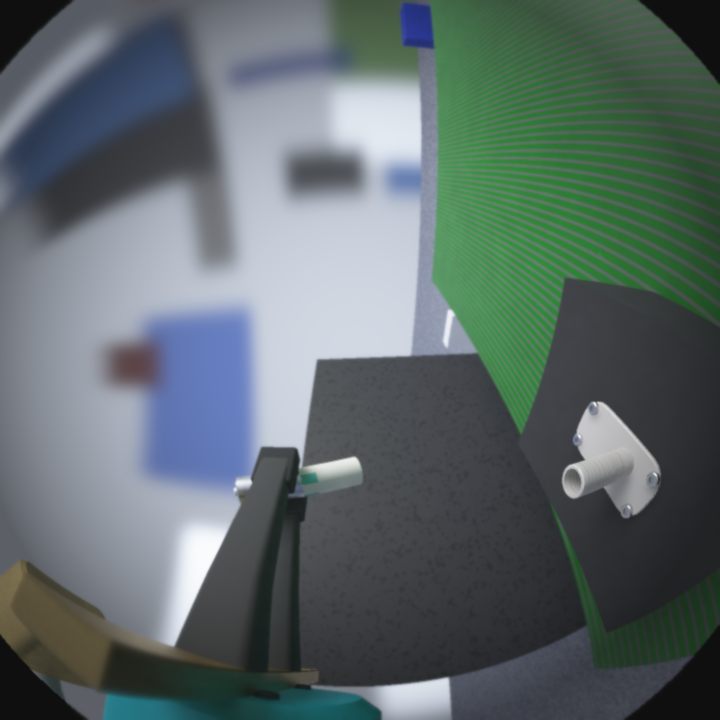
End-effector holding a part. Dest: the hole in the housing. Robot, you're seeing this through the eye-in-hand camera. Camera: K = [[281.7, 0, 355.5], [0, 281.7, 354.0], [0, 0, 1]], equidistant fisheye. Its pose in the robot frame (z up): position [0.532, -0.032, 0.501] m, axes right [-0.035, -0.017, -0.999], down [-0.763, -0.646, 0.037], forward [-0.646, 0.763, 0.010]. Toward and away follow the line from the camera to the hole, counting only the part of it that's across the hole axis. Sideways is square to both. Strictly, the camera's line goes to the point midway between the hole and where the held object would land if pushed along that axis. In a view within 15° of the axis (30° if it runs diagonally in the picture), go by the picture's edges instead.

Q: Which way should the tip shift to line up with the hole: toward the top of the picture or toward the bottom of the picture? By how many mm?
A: Down, 17.5 mm
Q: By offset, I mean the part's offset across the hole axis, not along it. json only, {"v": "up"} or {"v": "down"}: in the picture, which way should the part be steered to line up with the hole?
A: {"v": "down"}
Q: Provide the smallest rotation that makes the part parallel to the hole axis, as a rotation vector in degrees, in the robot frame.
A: [-19, -11, 0]
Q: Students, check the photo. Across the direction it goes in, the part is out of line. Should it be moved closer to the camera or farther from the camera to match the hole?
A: Closer
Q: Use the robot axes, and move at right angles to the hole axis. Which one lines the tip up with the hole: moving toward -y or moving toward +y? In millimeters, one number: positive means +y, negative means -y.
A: -20.3
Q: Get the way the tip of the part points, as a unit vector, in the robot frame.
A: [-0.20, 0.32, -0.93]
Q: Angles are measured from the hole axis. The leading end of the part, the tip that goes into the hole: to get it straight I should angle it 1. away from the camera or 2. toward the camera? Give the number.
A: 2
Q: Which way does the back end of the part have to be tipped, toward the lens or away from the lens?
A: Away from the lens
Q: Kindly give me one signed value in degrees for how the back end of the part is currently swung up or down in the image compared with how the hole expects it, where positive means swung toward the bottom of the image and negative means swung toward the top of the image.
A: +13°
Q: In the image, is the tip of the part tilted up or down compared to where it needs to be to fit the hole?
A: up
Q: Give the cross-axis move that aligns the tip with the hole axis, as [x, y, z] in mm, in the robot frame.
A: [3.7, -20.3, 0.0]
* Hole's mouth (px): [572, 482]
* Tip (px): [358, 470]
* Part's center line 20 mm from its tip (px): [305, 481]
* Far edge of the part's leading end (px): [354, 472]
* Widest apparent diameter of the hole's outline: 27 px
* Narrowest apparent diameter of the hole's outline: 17 px
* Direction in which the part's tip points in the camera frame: [0.93, -0.09, 0.36]
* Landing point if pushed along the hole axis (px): [551, 446]
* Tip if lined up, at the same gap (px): [359, 519]
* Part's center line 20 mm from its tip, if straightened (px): [304, 470]
